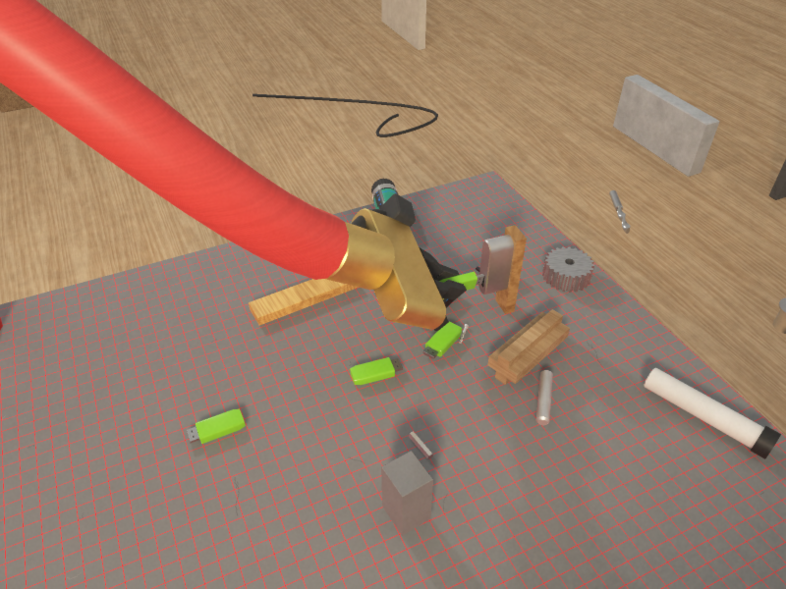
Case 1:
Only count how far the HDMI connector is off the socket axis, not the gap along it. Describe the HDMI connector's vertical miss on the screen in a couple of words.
Too far up

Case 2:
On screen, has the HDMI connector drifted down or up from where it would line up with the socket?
Up

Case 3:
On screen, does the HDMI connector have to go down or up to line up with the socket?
Down
